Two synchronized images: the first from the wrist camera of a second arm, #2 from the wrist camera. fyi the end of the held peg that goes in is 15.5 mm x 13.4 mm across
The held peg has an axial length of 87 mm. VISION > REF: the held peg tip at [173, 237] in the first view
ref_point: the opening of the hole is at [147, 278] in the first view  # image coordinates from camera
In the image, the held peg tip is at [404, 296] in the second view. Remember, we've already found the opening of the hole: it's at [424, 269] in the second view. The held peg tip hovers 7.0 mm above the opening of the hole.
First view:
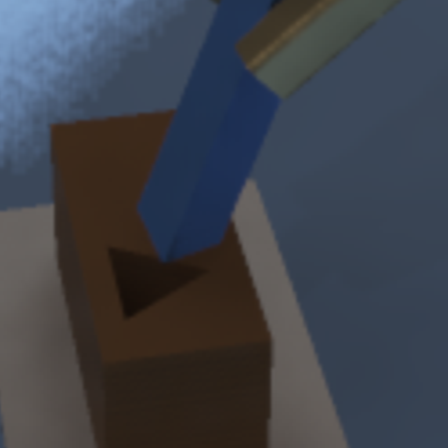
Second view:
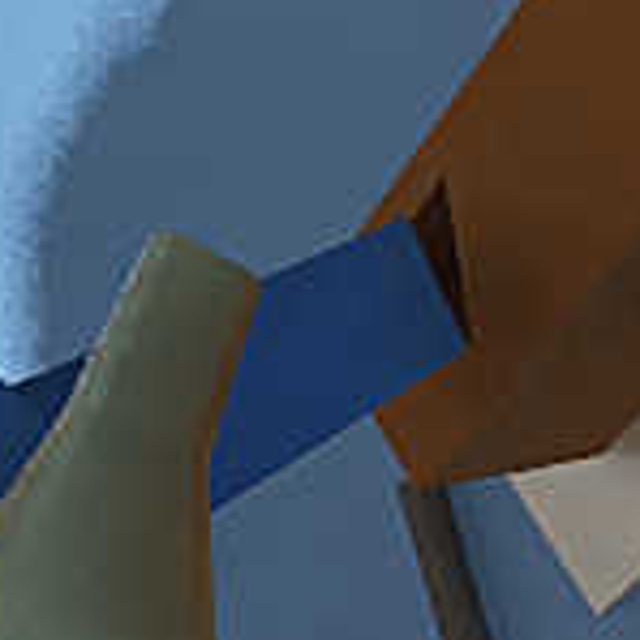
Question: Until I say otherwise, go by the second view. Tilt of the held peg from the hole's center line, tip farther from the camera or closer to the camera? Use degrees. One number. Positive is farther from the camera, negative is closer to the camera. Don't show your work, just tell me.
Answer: 16
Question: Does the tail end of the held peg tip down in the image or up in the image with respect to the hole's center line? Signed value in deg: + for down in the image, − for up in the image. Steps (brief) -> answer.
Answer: Tip at [404, 296]
20 mm back along its center line: [301, 351]
If it were straight, that would be at [252, 303]
The difference has a component of 48.6 px down in the image
At about 10.38 px/mm, that's 48.6 / 10.38 = 4.7 mm
Its tail end leans asin(4.7 / 20) = 14° that way, so its tip points up in the image
Final answer: 14
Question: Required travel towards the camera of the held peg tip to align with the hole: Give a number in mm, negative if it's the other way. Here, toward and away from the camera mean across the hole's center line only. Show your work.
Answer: The second view: tip at [404, 296], hole at [424, 269]
The first view: tip at [173, 237], hole at [147, 278]
Let g be the gap along the axis, d the offset away from the second view's camera, and s the offset downward in the second view
s ≈ 2.8 mm
In the second view it looks 2.3 mm out along the axis: 0.73 g + 0.68 d - 0.01 s = 2.3
In the first view it looks 6.7 mm out along the axis: 0.75 g - 0.58 d - 0.33 s = 6.7
Solving: g = 7.0 mm, d = -4.1 mm
Final answer: -4.1
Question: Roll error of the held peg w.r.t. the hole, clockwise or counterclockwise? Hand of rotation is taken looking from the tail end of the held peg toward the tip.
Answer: Counterclockwise
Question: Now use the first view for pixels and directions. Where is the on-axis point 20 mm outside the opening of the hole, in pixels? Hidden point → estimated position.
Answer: [146, 186]
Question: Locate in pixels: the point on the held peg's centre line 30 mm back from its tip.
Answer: [234, 90]
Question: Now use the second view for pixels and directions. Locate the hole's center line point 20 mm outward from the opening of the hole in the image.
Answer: [282, 273]
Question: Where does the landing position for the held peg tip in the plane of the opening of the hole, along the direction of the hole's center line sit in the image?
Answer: [451, 293]
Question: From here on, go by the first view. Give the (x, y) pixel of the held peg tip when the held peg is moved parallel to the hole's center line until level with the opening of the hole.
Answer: [173, 269]
